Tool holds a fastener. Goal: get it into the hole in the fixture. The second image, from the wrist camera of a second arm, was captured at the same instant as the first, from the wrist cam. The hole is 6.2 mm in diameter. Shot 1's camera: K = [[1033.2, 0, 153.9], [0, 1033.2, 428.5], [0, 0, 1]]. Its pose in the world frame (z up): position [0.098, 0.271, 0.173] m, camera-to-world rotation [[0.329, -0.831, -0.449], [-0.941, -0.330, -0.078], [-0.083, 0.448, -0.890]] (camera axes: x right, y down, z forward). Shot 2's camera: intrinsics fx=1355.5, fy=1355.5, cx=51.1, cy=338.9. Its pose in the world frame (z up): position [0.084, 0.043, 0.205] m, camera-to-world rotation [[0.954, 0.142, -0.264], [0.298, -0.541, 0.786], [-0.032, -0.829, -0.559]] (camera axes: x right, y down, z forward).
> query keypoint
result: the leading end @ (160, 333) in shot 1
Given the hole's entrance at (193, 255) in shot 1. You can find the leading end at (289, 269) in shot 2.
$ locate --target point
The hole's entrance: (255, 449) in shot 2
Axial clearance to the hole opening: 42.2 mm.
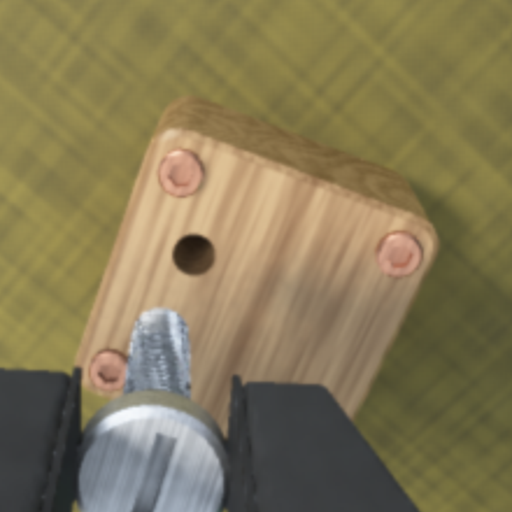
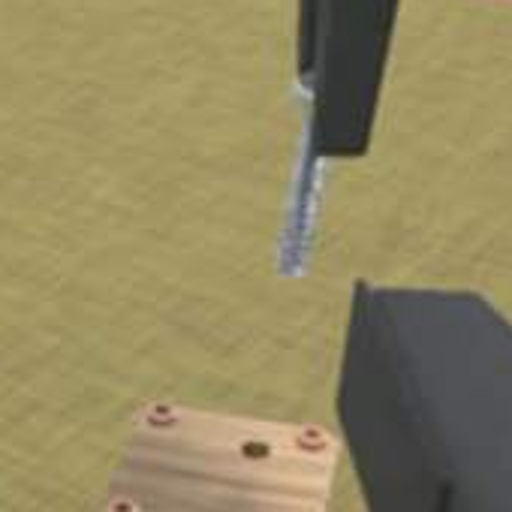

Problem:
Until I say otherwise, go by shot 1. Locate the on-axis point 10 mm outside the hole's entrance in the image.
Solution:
(190, 277)

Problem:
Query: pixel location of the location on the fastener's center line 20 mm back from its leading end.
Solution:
(156, 397)

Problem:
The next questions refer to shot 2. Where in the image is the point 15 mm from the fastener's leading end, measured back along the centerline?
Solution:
(303, 201)

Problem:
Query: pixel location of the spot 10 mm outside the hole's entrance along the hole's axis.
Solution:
(258, 411)

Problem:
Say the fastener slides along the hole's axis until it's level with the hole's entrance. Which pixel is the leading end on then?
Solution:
(275, 444)

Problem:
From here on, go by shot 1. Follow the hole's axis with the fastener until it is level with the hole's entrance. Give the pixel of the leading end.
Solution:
(183, 224)

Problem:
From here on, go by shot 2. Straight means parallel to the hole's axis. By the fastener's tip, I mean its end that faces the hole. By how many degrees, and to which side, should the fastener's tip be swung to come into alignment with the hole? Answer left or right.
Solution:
6.1 degrees, right

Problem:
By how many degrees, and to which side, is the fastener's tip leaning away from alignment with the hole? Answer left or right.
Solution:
6.1 degrees, left

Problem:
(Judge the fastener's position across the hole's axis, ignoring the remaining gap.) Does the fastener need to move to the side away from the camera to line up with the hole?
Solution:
No

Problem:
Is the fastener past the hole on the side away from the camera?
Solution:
Yes

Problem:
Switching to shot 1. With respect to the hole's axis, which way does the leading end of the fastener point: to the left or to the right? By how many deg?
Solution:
2.5 degrees left

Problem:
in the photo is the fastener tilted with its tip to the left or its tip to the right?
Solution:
left
